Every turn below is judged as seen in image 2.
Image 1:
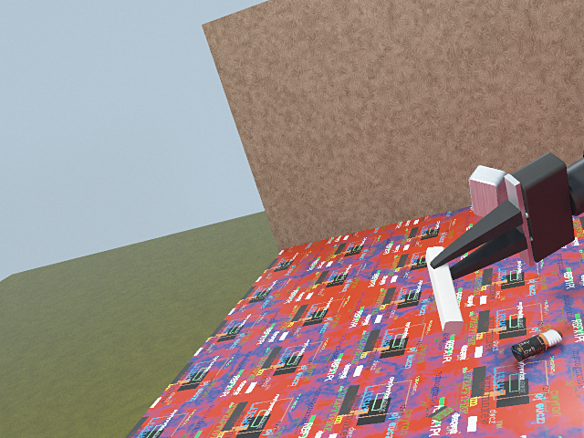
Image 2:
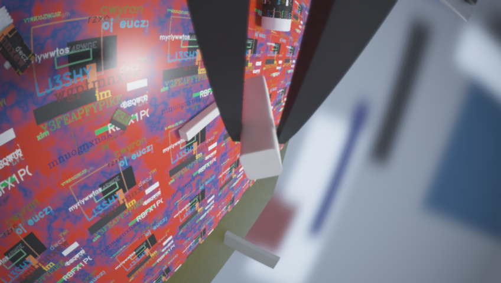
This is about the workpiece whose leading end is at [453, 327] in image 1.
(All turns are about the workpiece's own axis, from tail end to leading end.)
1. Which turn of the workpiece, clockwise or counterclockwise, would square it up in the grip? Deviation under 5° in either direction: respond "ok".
clockwise
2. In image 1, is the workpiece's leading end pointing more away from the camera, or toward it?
toward
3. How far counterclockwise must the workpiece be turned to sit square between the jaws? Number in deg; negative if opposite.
-20
